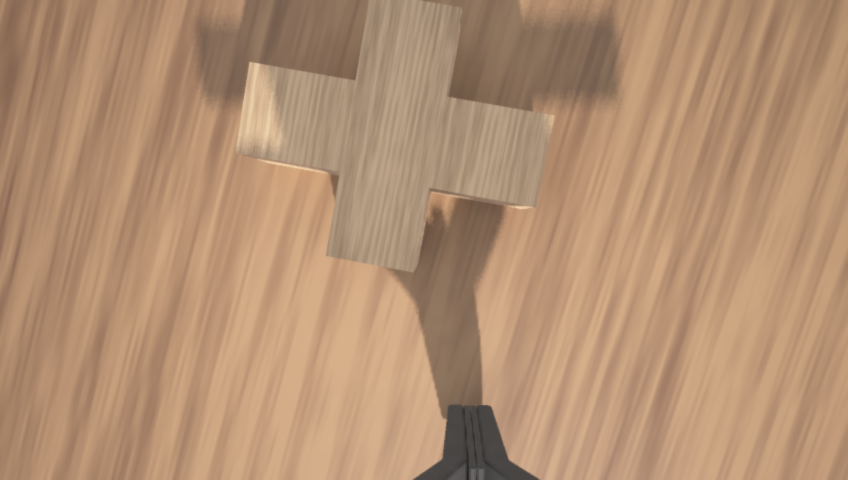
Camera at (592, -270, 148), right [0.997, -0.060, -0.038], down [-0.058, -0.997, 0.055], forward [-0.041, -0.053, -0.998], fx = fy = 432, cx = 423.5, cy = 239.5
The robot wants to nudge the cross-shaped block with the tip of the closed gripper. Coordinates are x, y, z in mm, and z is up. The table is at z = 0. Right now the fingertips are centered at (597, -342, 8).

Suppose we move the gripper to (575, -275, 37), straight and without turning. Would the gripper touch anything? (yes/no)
no
